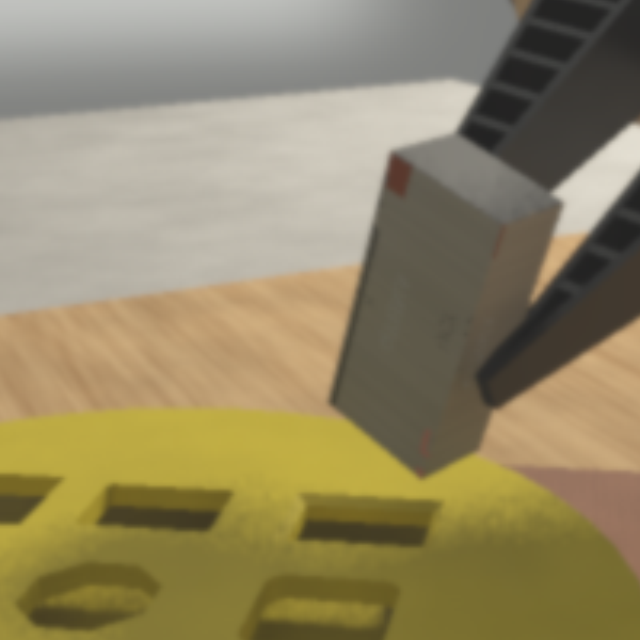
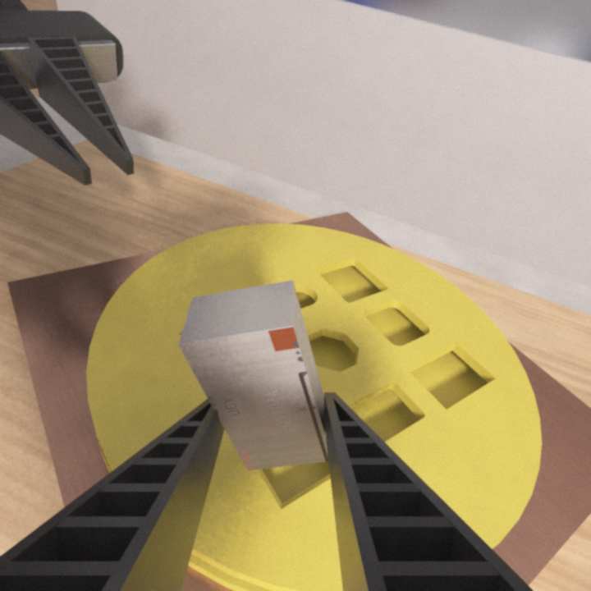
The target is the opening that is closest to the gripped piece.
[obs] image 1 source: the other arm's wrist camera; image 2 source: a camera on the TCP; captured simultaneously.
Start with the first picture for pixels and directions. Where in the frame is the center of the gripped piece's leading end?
(402, 427)
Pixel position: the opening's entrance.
(361, 519)
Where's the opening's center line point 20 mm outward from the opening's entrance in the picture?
(358, 430)
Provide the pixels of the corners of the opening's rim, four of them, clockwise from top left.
(305, 496), (434, 504), (421, 543), (284, 534)
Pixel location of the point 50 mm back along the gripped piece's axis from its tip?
(465, 216)
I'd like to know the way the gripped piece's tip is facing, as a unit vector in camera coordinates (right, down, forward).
[-0.20, 0.78, 0.59]
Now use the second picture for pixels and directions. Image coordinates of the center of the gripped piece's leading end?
(289, 441)
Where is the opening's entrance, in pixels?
(301, 459)
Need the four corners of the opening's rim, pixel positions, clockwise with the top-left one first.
(256, 456), (316, 424), (345, 462), (282, 501)
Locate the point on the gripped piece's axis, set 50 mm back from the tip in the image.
(247, 334)
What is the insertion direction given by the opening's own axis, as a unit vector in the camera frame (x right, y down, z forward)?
[-0.16, 0.74, 0.65]
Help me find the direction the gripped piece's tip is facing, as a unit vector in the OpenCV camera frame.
[0.21, 0.76, 0.61]
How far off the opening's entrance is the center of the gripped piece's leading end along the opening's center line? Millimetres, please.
21.2 mm
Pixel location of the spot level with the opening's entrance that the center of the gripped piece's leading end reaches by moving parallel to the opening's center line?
(280, 471)
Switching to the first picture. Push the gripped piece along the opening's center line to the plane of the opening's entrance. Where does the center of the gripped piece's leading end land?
(404, 521)
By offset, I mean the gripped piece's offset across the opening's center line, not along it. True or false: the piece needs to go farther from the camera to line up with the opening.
True
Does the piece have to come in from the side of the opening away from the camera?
No
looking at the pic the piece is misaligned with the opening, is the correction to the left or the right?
to the left
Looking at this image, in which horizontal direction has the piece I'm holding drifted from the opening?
To the right.
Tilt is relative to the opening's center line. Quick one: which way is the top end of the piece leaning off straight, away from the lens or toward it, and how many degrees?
Toward the lens, 17°
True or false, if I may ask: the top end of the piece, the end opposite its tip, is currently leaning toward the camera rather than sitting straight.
True
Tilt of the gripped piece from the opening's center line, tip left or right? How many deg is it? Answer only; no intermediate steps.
Left, 14 degrees
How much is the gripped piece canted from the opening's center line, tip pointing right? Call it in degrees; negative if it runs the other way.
-14
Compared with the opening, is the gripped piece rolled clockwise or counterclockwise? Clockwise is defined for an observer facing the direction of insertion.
Clockwise
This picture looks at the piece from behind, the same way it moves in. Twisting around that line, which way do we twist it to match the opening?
Counterclockwise.
